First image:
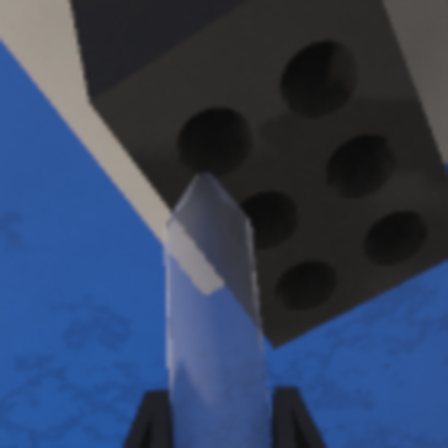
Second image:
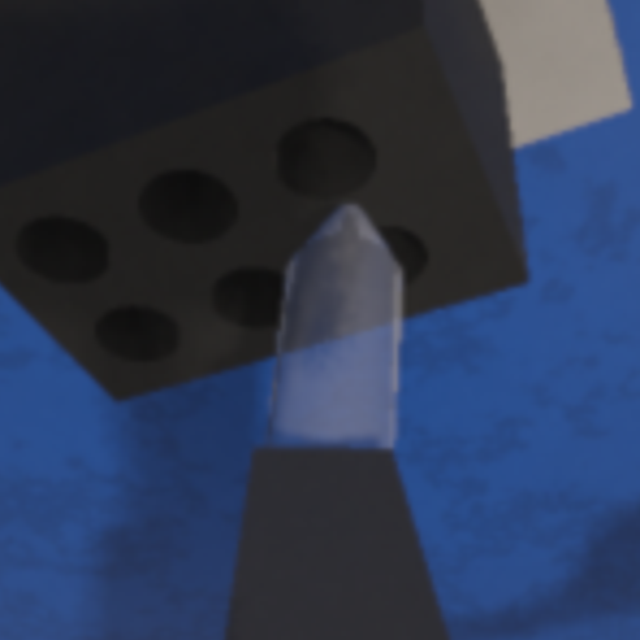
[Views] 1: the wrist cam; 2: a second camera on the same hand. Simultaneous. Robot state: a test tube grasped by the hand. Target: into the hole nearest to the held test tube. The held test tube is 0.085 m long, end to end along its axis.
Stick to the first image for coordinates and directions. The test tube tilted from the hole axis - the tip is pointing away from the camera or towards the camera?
Towards
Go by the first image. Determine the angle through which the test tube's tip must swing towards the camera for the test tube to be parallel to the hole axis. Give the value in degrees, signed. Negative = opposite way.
-3
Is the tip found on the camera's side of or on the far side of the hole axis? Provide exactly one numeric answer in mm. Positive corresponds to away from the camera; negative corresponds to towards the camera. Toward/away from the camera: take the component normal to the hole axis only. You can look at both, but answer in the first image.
-4
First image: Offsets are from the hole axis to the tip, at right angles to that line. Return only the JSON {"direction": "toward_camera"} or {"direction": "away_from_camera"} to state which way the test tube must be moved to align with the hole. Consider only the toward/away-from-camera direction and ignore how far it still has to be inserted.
{"direction": "away_from_camera"}
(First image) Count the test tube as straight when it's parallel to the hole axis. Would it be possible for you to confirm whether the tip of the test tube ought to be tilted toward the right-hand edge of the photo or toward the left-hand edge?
It ought to be tilted toward the left-hand edge.
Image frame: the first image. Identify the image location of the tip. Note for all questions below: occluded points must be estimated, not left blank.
(204, 181)
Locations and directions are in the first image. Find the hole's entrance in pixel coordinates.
(215, 143)
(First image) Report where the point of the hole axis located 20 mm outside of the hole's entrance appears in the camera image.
(234, 199)
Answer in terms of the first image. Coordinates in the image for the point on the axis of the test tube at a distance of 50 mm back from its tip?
(218, 383)
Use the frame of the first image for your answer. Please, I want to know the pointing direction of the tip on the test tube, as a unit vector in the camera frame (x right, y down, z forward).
[-0.06, -0.84, 0.54]
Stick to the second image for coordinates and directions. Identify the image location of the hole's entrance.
(324, 160)
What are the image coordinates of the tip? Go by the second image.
(350, 215)
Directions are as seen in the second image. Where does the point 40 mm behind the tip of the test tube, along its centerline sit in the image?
(332, 411)
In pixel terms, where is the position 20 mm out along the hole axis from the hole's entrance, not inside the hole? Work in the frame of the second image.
(326, 255)
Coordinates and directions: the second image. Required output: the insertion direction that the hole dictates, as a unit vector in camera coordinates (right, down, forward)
[-0.01, -0.88, 0.48]
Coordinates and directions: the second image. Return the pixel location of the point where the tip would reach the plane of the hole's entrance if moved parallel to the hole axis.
(347, 134)
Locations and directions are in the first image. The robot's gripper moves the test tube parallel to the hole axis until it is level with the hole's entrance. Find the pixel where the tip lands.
(189, 133)
